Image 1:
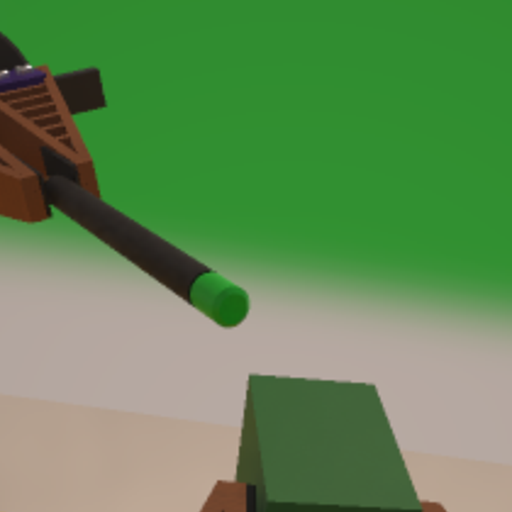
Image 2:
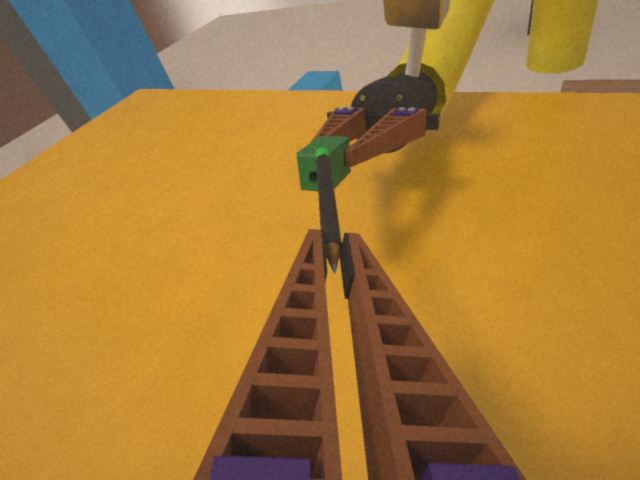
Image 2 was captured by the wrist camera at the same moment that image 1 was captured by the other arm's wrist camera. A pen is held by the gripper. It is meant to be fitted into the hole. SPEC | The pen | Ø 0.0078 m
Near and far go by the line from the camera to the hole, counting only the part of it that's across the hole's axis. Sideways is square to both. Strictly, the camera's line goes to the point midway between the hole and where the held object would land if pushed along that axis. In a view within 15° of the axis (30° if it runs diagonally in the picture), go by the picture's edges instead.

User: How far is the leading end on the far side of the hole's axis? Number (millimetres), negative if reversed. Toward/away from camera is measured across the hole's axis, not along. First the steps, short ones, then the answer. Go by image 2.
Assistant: Image 2: leading end at (322, 153), hole at (314, 177)
Image 1: leading end at (233, 309), hole at (292, 448)
Let g be the gap along the axis, d the offset away from image 2's camera, and s the offset downward in image 2
s ≈ -8.3 mm
In image 2 it looks -12.7 mm out along the axis: 0.54 g + 0.84 d + 0.03 s = -12.7
In image 1 it looks 26.8 mm out along the axis: 0.53 g - 0.71 d - 0.46 s = 26.8
Solving: g = 12.6 mm, d = -22.9 mm
Answer: -22.9

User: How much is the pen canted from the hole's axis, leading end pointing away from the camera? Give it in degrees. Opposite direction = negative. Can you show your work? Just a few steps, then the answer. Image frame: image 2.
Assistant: Leading end at (322, 153)
50 mm back along its center line: (326, 193)
If it were straight, that would be at (281, 186)
The difference has a component of 23.3 px closer to the camera
At about 1.72 px/mm, that's 23.3 / 1.72 = 13.5 mm
Its tail end leans asin(13.5 / 50) = 16° that way, so its leading end points farther from the camera
Answer: 16

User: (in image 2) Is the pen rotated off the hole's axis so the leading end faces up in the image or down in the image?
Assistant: up
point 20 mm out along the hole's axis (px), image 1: (282, 396)
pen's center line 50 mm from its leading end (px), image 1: (126, 236)
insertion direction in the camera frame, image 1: [0.11, 0.56, -0.82]
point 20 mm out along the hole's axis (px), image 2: (301, 189)
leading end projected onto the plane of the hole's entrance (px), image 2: (330, 146)
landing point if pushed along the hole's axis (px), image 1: (237, 338)
